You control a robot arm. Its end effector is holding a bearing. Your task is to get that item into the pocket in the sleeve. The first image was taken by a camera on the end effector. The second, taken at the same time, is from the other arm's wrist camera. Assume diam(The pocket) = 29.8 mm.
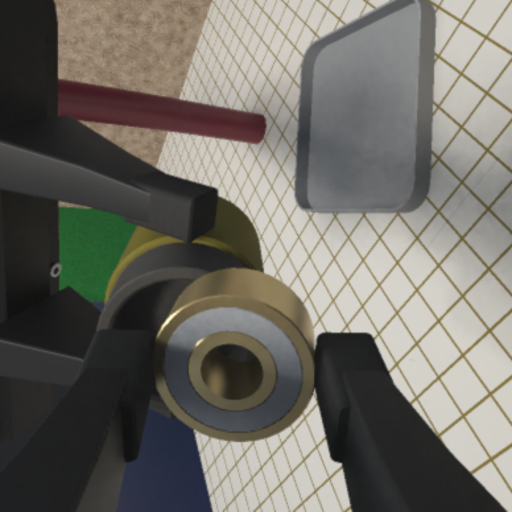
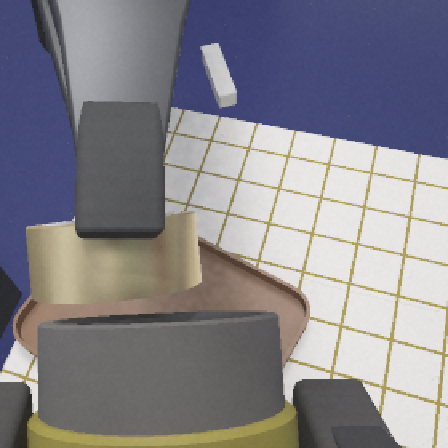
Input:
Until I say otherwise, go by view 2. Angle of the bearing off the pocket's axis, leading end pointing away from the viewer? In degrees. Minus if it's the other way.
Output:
+9
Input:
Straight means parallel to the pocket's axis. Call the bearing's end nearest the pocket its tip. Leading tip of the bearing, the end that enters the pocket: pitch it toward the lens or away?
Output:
Toward the lens
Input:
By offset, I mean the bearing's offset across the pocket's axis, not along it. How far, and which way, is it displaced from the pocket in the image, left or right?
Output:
6 mm left
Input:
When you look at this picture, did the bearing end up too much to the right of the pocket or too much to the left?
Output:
left
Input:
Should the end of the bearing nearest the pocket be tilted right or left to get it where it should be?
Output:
left
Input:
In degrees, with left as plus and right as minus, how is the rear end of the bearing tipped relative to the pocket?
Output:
+3°
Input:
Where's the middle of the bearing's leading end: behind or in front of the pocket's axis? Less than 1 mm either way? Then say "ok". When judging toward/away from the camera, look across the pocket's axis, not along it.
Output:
Behind
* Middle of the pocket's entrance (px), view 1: (181, 344)
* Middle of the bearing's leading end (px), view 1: (240, 336)
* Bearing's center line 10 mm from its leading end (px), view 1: (233, 366)
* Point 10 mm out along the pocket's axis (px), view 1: (176, 376)
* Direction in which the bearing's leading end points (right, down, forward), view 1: [0.12, -0.24, 0.96]
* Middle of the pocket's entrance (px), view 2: (158, 317)
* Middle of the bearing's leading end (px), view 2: (117, 287)
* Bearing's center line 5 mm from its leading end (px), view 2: (115, 258)
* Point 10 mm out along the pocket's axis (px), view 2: (155, 250)
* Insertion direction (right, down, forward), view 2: [0.04, 0.99, -0.14]
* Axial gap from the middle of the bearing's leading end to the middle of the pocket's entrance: 5 mm
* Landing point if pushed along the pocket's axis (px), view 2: (118, 315)
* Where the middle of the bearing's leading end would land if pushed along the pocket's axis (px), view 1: (239, 322)
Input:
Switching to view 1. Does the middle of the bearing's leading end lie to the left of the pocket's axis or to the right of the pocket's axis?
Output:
Right
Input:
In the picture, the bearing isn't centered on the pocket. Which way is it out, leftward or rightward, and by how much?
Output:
Rightward, 12 mm
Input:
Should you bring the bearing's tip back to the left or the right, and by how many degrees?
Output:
The left, 9°
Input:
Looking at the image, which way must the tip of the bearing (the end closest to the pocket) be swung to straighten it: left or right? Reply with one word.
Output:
left
